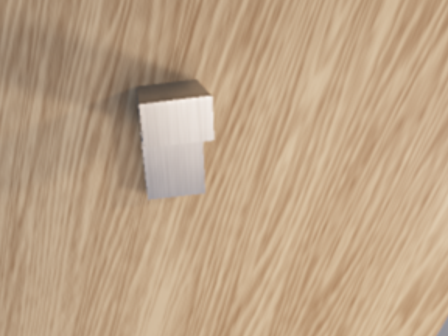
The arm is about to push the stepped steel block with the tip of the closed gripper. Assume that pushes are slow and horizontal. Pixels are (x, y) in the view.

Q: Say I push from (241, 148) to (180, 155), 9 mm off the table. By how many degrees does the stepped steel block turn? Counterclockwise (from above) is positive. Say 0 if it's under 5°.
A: -25
